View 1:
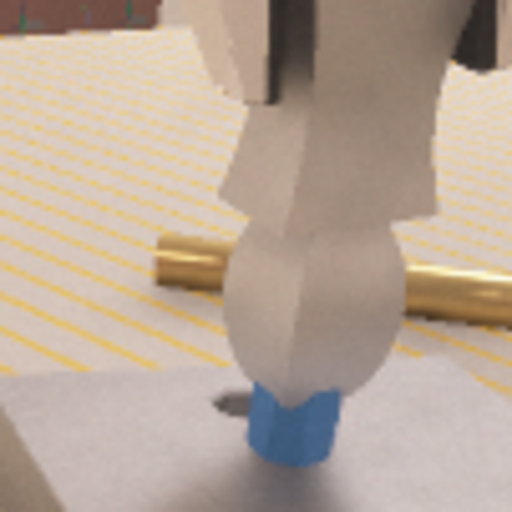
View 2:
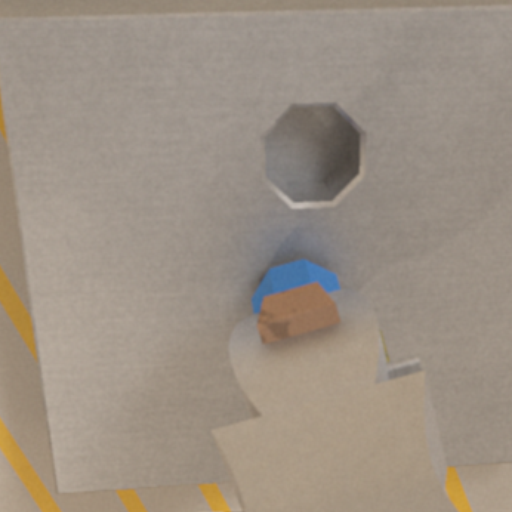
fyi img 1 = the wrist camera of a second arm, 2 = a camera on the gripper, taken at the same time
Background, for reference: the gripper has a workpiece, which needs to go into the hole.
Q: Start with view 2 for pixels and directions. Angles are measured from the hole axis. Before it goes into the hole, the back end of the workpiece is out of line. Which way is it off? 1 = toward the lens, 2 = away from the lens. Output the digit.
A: 2
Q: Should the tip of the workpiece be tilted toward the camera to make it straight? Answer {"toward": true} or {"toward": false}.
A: {"toward": false}
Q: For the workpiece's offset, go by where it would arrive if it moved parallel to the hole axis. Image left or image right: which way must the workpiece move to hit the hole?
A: Image right
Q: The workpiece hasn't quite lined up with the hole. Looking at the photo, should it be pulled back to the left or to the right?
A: It should be pulled back to the right.
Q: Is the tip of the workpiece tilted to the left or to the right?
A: The tip is tilted to the right.
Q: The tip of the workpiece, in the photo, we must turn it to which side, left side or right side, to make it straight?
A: left
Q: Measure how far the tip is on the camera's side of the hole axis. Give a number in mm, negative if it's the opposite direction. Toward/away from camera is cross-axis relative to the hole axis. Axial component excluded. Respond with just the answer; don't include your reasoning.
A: -16.6
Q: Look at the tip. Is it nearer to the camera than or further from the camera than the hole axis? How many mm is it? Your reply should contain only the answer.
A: 16.6 mm further
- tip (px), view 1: (289, 447)
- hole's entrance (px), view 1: (257, 404)
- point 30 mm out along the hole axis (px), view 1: (278, 193)
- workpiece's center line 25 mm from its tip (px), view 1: (317, 271)
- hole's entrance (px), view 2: (313, 156)
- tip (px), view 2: (296, 296)
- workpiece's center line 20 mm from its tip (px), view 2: (316, 381)
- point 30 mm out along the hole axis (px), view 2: (352, 244)
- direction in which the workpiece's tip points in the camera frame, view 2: [-0.13, -0.63, 0.76]
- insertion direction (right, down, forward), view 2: [-0.13, -0.54, 0.83]
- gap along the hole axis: 0.8 mm
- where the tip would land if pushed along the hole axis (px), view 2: (296, 294)
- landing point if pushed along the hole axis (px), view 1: (288, 453)
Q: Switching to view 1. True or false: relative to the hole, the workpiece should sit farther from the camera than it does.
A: True
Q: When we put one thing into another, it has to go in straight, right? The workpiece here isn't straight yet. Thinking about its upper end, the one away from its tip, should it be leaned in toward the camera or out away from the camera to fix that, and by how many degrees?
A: Out away from the camera, 6 degrees.
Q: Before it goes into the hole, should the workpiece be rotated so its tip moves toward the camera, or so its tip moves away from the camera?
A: It should be rotated so its tip moves toward the camera.
